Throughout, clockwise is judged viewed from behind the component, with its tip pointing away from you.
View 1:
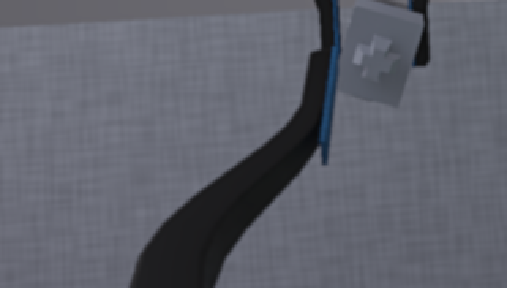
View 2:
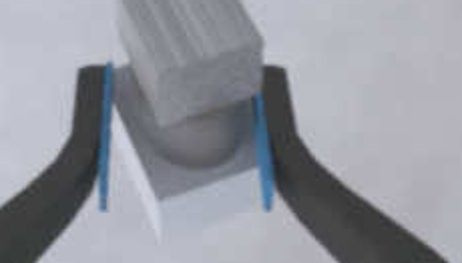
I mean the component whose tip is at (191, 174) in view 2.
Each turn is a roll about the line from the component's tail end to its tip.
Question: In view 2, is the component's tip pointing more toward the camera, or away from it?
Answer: away

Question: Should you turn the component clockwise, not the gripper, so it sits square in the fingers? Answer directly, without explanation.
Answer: yes

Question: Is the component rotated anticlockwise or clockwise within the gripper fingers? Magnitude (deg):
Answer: anticlockwise, 20.7 degrees
